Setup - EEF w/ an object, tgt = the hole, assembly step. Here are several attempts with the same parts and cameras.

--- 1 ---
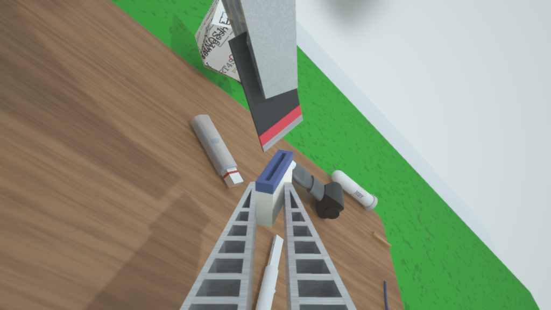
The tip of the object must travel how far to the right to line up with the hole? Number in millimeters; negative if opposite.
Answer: -3
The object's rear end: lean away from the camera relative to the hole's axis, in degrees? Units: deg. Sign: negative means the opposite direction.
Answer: -16
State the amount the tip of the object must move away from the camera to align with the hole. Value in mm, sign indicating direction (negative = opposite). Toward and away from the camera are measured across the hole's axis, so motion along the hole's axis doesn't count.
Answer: -11
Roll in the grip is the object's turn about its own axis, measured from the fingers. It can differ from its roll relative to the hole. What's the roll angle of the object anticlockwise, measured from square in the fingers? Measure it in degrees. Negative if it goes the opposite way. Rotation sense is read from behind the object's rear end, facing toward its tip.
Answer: 22
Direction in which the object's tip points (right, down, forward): [0.21, 0.73, 0.65]

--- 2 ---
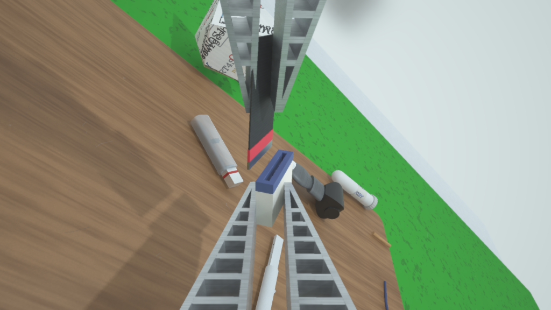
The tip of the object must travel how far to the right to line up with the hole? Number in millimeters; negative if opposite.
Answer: 8
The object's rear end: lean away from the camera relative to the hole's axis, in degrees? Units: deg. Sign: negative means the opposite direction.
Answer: 0
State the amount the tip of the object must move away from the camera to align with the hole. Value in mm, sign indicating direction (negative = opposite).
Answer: -1
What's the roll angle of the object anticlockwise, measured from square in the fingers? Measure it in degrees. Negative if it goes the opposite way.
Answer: -31
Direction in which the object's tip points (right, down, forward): [-0.07, 0.89, 0.44]

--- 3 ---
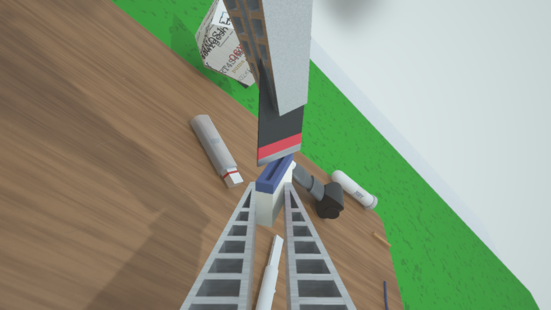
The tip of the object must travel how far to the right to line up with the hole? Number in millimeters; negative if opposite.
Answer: -2
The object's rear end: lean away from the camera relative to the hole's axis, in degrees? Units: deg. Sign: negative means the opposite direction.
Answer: -2
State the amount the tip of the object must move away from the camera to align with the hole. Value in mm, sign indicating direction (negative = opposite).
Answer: -3
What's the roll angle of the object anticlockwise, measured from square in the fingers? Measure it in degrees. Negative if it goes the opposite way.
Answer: 11
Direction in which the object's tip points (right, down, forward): [-0.05, 0.88, 0.47]

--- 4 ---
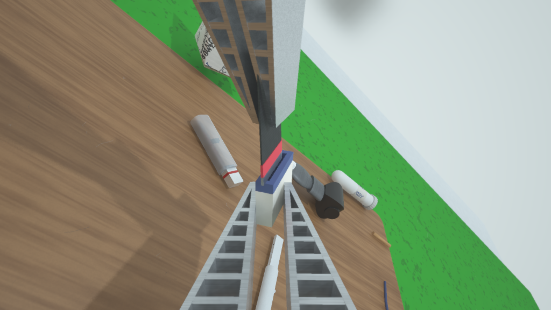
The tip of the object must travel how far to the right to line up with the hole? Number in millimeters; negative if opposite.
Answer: 2
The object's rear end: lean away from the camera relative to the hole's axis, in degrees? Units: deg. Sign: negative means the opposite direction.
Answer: 1
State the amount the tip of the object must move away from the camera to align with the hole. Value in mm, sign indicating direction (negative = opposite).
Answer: 6
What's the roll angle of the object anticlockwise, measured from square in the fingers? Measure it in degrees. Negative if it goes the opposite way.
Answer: 18
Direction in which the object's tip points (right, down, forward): [0.02, 0.91, 0.42]

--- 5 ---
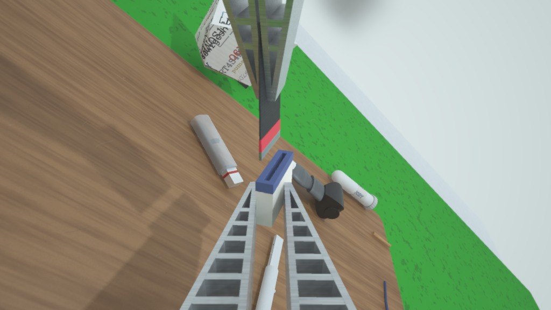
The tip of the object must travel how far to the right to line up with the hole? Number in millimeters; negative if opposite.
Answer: 3
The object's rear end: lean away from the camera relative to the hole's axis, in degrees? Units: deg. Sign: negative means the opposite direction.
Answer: 0
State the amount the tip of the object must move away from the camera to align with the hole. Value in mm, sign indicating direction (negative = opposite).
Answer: 0
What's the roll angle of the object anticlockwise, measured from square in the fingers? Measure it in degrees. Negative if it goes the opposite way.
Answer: 0
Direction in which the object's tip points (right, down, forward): [-0.01, 0.90, 0.44]

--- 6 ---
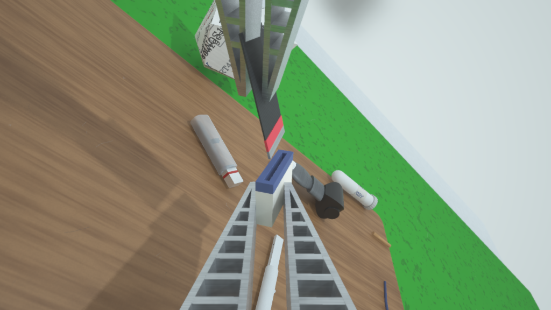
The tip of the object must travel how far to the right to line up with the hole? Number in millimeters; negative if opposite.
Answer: 0
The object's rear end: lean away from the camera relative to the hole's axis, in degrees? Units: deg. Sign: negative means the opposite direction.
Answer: -2
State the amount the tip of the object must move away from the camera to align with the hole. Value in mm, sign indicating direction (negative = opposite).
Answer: -8
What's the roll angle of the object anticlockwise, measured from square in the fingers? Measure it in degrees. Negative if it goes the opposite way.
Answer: 1
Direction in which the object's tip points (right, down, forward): [0.20, 0.87, 0.46]

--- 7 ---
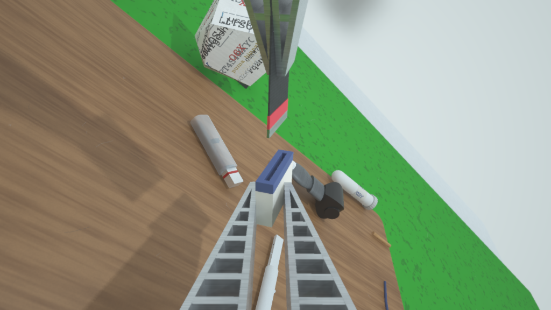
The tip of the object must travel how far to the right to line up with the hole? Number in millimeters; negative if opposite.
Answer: 0
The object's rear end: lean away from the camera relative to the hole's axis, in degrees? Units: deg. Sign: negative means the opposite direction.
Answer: 0
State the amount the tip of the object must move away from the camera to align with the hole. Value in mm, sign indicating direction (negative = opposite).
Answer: 0
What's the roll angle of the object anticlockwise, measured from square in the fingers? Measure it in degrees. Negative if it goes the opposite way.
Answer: 0
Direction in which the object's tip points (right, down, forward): [-0.03, 0.90, 0.44]

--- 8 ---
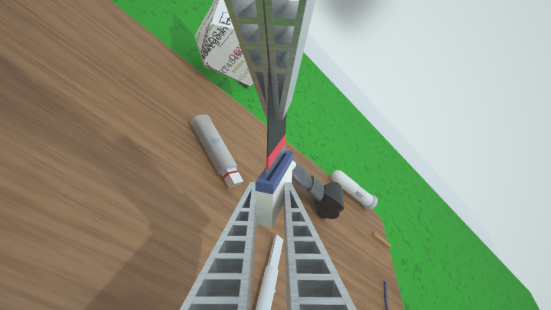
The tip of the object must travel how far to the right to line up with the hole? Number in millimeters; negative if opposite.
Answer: 0
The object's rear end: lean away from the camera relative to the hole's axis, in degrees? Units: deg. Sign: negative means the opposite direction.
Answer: 0
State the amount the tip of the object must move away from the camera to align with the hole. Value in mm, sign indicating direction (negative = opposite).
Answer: 0
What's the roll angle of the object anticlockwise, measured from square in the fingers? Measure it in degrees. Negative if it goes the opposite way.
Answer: 0
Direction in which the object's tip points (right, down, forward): [-0.03, 0.90, 0.44]
